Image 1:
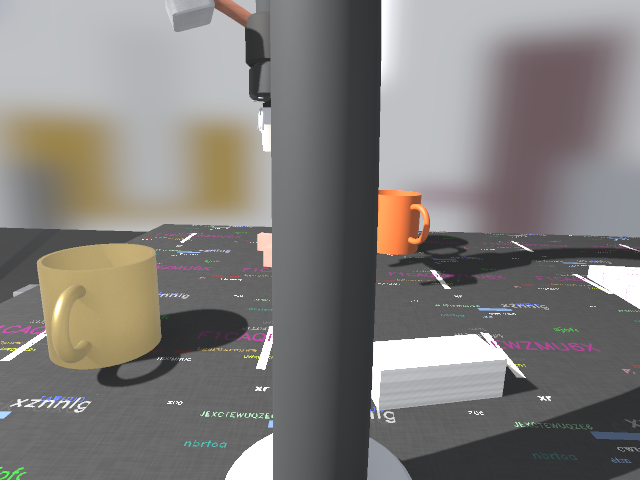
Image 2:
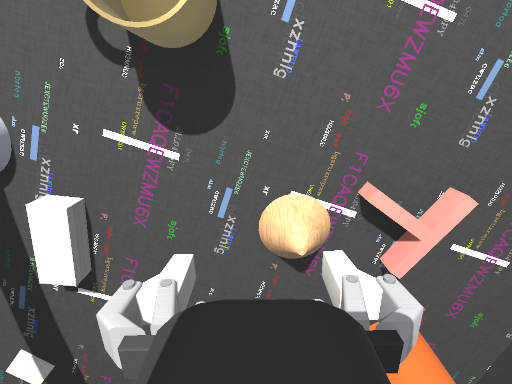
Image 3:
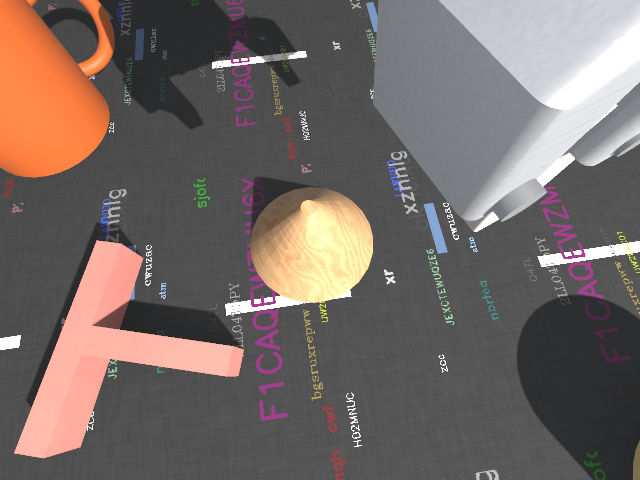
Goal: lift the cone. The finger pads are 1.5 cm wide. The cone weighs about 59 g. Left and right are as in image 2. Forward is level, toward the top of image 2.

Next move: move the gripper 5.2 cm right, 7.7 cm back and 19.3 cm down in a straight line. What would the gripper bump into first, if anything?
The cone
